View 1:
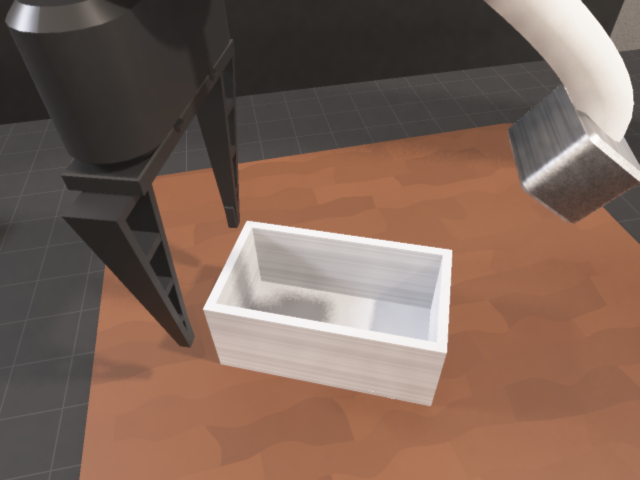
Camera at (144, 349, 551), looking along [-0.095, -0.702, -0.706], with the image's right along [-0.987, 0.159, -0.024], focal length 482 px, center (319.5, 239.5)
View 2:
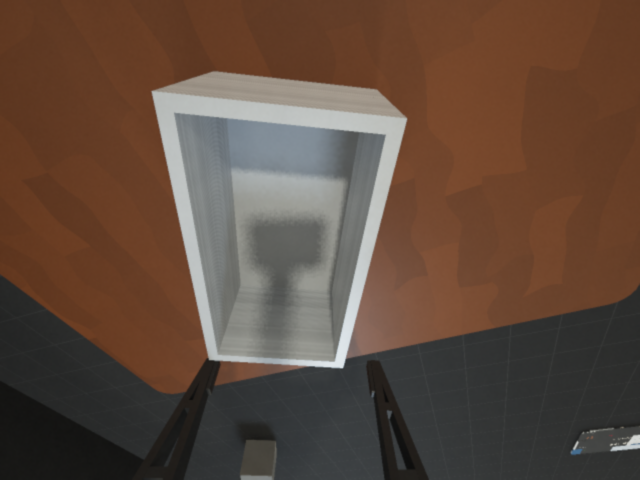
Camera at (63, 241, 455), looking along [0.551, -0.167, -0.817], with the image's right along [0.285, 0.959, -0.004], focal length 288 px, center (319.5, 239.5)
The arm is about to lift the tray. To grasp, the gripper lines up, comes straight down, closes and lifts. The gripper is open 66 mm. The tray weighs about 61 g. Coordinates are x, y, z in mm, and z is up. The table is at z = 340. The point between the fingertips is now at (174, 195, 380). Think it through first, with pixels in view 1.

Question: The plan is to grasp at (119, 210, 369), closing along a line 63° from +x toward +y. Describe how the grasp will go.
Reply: Open fingertips: (314, 357) and (354, 250)
Their height above the table: 29 mm
Way in: clear.
The fingers overlap it by 15 mm from their tips.
Width at the pads: 57 mm
Once gripped, the pads press on it about 5° from head-on.
Weight: about 61 g
Center of mass: (333, 313), 4 mm horizontally from the middle of where it's gripped
The pads can hold that.
Answer: It's held firmly, and lifts cleanly.
